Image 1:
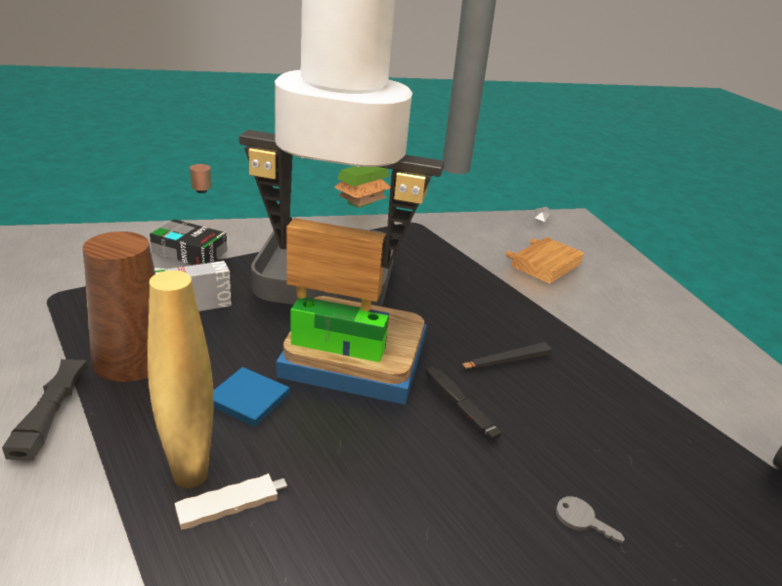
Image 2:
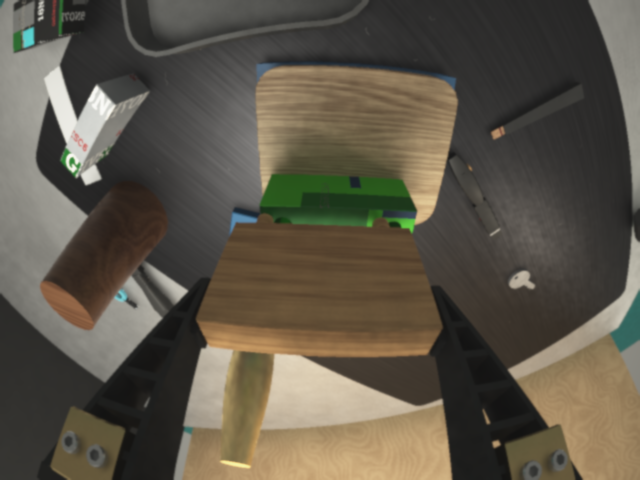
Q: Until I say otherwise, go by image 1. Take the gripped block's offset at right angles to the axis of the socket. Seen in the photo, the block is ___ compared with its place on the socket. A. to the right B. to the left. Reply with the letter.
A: B

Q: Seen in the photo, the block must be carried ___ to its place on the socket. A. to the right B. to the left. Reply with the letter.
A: A

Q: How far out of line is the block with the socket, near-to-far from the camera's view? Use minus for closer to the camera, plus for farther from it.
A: +5.8 mm

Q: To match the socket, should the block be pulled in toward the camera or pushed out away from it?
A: Pulled in
